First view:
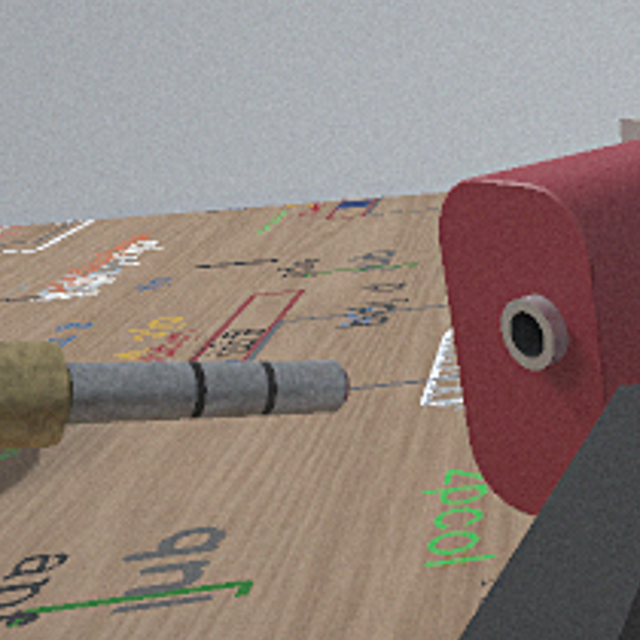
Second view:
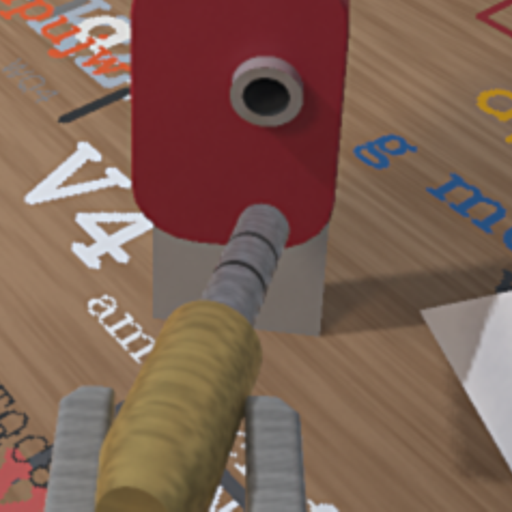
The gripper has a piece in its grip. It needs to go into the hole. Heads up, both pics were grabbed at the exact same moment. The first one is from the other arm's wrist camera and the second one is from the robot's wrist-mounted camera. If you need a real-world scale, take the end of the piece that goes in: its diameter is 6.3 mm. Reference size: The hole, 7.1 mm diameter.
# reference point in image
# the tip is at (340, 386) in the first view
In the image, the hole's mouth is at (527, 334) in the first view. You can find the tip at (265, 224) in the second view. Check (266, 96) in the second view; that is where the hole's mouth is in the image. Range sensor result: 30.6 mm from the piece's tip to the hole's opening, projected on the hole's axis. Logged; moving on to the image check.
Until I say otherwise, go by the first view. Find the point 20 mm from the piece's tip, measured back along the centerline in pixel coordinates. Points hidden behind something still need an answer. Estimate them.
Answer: (160, 391)
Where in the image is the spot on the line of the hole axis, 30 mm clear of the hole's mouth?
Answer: (344, 406)
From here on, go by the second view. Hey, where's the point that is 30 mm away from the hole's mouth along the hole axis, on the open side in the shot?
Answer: (255, 238)
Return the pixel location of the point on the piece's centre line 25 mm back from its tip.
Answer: (221, 324)
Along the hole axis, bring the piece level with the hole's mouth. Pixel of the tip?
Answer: (274, 80)
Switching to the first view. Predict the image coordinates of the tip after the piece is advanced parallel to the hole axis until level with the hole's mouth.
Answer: (530, 315)
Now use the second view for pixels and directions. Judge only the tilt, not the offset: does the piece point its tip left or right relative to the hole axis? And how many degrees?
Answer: 9° right
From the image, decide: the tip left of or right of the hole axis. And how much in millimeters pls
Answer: 1.1 mm right
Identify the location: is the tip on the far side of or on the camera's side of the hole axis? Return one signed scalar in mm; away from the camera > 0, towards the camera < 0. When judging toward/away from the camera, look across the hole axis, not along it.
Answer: -3.1
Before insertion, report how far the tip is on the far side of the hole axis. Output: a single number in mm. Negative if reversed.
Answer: -3.1
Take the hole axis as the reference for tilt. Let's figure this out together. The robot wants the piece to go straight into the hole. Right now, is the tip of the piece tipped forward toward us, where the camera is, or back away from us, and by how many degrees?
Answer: Back away from us, 16 degrees.
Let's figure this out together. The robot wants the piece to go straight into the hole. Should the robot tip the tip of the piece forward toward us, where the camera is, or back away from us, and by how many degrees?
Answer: Forward toward us, 16 degrees.
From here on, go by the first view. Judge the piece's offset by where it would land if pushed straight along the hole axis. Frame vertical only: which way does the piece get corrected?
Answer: Toward the bottom
